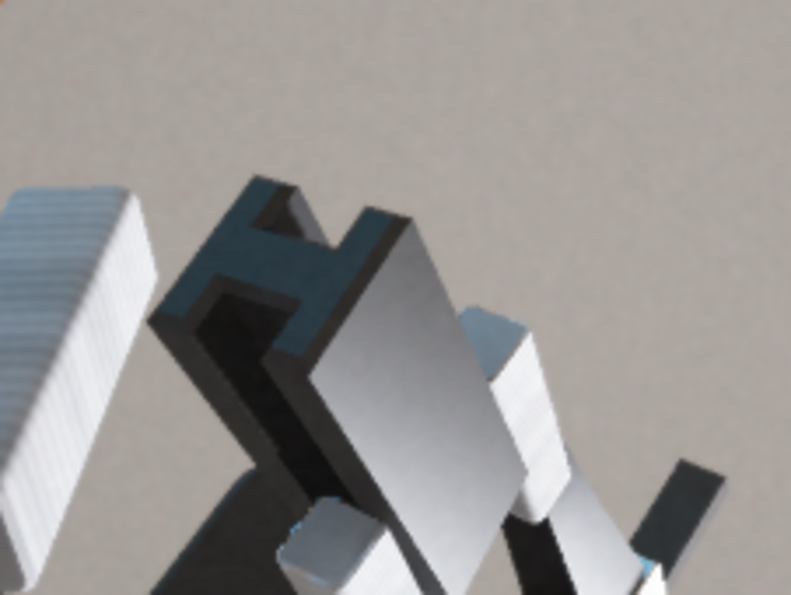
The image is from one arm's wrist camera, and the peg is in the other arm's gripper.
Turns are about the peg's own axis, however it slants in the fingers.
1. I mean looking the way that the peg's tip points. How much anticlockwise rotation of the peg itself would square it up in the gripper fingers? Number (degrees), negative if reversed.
+4
